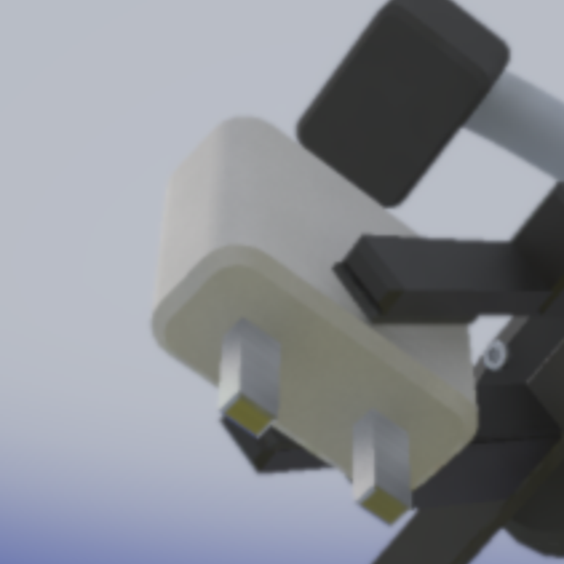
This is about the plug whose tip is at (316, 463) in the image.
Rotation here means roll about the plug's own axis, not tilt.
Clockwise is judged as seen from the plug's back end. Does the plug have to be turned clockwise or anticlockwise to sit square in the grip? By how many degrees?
7.3° clockwise
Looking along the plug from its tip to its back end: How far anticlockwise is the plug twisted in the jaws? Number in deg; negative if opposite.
-7.3
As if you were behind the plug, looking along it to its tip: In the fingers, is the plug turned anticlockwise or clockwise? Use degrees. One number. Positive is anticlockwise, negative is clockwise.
+7.3
